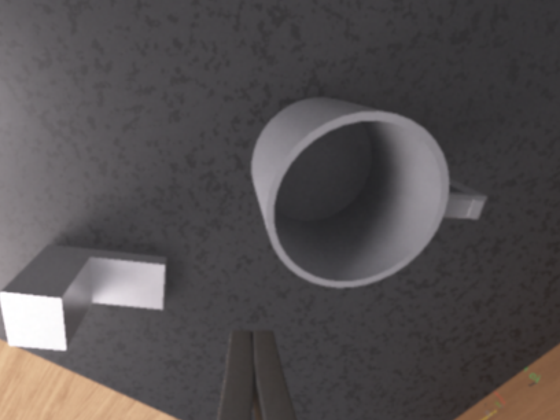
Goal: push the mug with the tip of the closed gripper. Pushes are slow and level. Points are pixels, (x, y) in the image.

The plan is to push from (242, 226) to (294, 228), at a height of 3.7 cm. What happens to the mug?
It slides, and turns counterclockwise by about 15° (seen from above).
